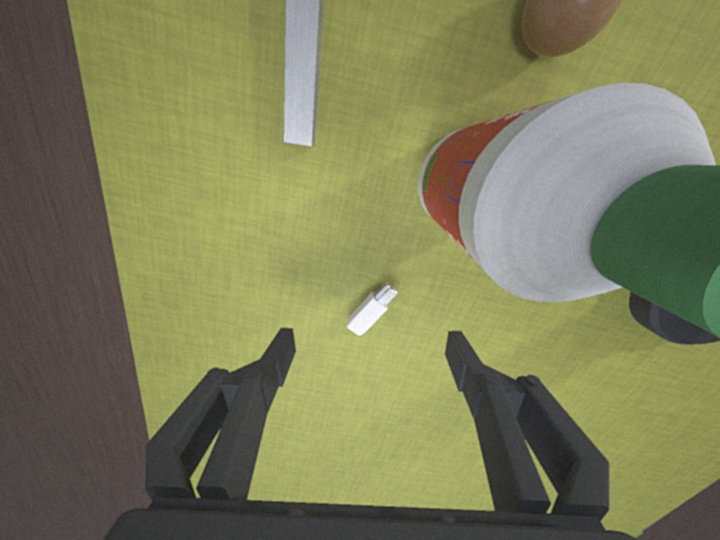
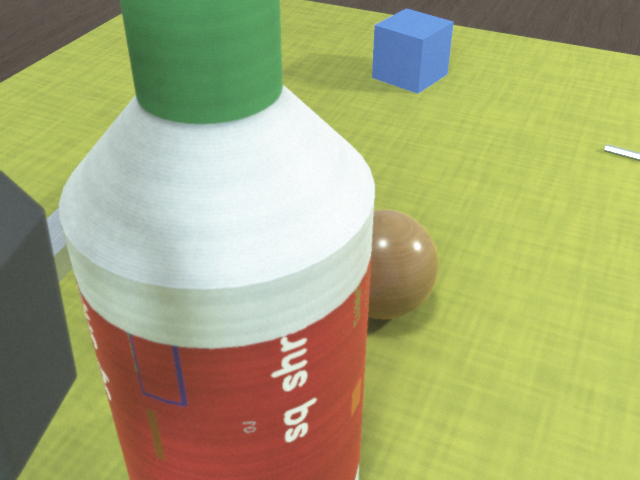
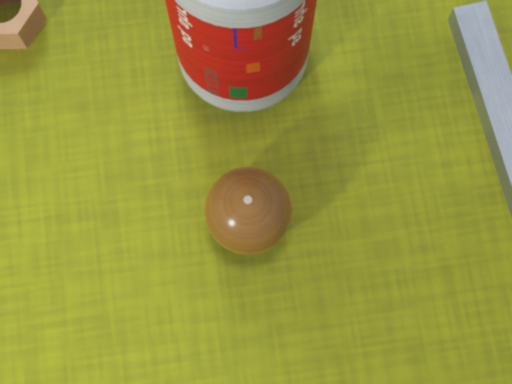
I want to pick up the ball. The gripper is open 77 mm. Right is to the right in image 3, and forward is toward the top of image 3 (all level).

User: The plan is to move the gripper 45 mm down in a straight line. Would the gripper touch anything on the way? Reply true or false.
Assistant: false
